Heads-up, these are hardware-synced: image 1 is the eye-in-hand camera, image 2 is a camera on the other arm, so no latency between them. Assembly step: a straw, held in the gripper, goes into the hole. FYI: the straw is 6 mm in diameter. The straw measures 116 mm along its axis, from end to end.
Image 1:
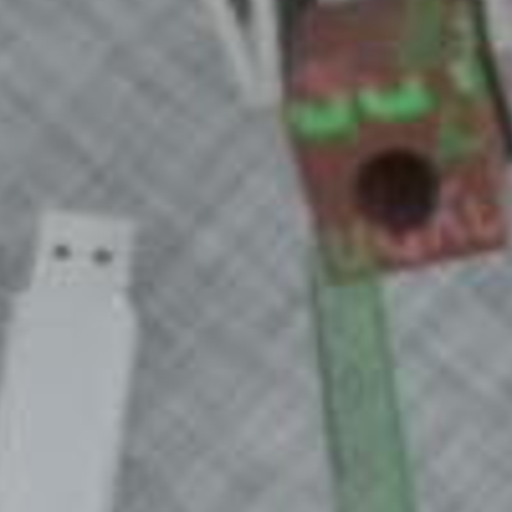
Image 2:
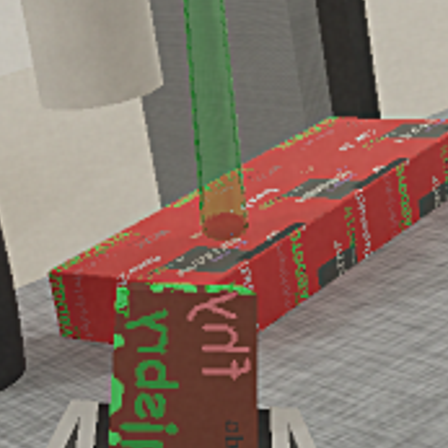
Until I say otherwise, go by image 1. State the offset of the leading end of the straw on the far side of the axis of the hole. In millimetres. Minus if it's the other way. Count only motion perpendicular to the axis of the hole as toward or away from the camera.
2.4

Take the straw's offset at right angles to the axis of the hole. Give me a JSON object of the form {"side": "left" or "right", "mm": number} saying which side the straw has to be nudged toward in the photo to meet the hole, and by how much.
{"side": "right", "mm": 4.2}

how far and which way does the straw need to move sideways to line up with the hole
4.2 mm right

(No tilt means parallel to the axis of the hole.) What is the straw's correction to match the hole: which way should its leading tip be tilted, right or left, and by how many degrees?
Right, 8.9 degrees

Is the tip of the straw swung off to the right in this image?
No.

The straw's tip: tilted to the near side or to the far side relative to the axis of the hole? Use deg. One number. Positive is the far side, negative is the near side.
-11.0

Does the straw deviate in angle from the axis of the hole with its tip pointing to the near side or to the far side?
Near side
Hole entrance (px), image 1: (397, 191)
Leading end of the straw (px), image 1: (340, 261)
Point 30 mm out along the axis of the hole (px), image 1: (383, 328)
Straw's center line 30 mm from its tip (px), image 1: (371, 480)
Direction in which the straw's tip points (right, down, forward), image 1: [-0.08, -0.66, 0.75]
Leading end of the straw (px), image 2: (224, 226)
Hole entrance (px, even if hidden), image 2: (185, 307)
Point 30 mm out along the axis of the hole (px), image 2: (191, 99)
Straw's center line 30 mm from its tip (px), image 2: (209, 62)
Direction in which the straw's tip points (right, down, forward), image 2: [0.03, 0.76, -0.65]
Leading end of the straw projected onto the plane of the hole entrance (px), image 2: (223, 311)
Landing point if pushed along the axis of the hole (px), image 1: (347, 211)

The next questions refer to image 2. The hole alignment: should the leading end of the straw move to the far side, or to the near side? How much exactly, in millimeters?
Near side, 0.9 mm

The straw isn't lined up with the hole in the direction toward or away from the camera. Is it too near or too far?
Too far
